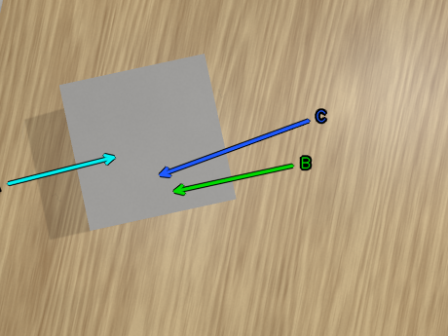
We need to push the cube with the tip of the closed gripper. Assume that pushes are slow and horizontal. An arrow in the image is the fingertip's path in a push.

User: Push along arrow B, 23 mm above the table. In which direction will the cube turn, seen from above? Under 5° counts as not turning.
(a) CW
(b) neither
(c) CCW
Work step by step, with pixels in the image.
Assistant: The push goes from (292, 165) to (175, 191).
In the image, it goes mostly left.
The center of mass is at (151, 145).
The push's line passes below the center of mass.
Pushing left, below the center of mass, turns it clockwise.
Answer: a
